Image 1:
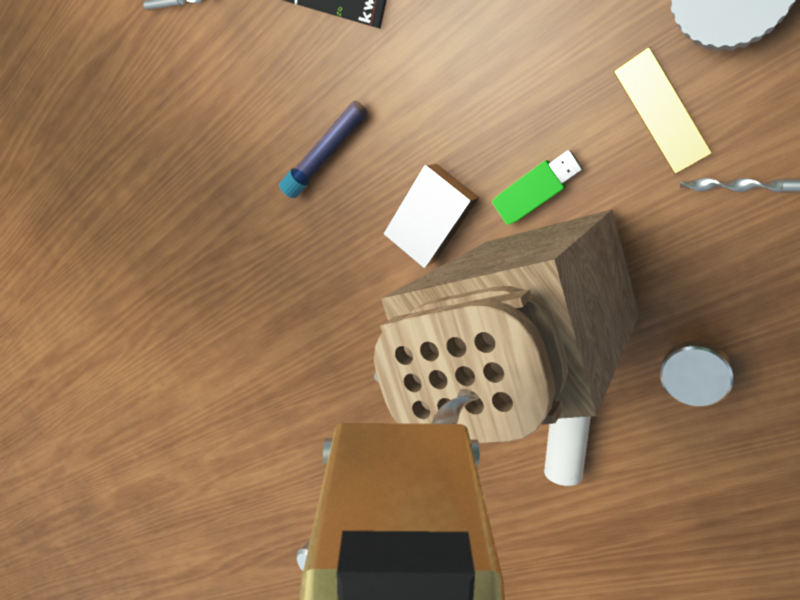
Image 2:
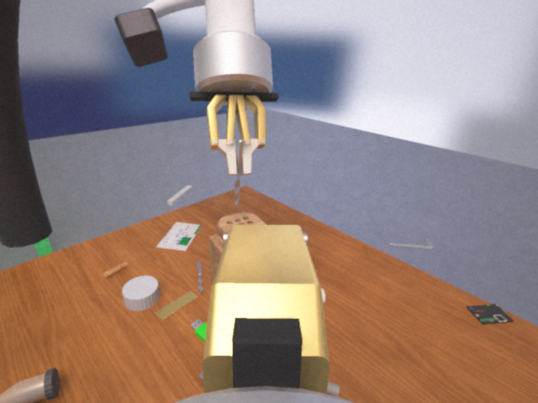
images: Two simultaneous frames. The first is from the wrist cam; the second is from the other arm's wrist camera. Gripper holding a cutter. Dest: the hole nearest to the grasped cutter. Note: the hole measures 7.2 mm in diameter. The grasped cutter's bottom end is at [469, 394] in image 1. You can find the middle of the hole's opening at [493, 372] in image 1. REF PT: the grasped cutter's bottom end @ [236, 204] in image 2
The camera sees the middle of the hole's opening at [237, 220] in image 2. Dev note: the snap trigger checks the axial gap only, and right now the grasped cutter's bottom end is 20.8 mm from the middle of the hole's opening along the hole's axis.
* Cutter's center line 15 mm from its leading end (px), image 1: [445, 418]
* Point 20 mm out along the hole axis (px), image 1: [470, 398]
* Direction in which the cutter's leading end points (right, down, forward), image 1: [0.52, -0.32, 0.79]
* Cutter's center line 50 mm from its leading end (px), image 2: [239, 161]
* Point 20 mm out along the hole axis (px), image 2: [237, 204]
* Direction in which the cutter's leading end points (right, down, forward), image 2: [-0.11, 0.86, 0.49]
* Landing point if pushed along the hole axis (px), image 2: [236, 220]
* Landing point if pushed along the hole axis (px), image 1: [493, 367]
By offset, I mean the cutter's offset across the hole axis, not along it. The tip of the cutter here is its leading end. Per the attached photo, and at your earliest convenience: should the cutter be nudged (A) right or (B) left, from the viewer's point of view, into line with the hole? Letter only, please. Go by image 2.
A
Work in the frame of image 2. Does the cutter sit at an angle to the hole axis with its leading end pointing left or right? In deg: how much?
Left, 4 degrees
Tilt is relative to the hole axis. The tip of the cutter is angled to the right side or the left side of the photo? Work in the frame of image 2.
It is angled to the left side.
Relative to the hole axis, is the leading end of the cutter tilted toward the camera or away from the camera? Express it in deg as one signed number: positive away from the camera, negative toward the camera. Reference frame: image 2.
3
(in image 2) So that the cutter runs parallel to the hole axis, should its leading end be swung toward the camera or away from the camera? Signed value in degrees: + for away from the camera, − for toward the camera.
-3
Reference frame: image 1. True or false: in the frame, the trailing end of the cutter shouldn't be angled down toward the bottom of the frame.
True
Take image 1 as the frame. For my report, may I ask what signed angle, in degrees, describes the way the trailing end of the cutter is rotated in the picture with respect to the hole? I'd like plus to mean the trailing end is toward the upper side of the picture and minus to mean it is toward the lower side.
-3°
